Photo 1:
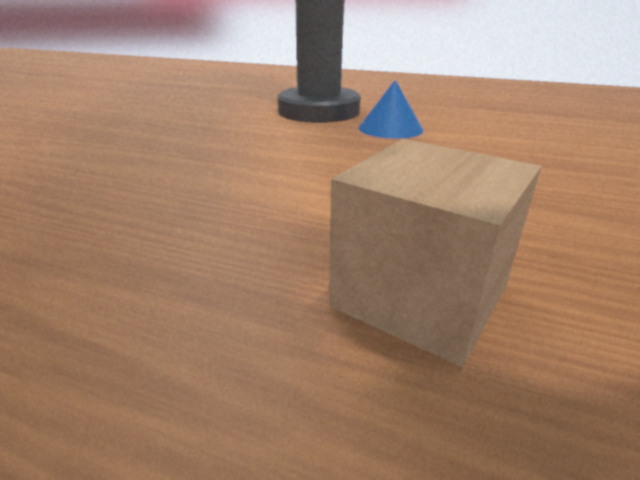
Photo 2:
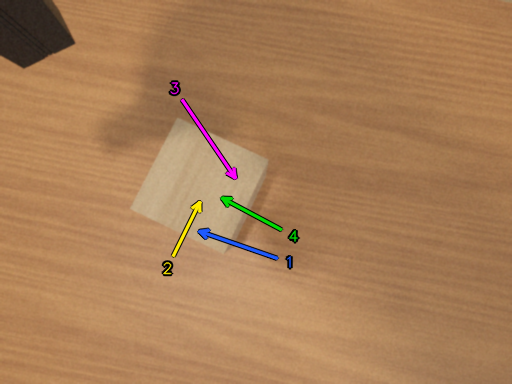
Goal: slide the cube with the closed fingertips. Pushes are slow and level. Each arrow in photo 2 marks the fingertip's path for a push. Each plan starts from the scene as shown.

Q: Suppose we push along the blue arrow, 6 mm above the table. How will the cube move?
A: It slides, and turns clockwise by about 40° (seen from above).

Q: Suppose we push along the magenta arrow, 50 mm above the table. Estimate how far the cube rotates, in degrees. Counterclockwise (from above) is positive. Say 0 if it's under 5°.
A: -27
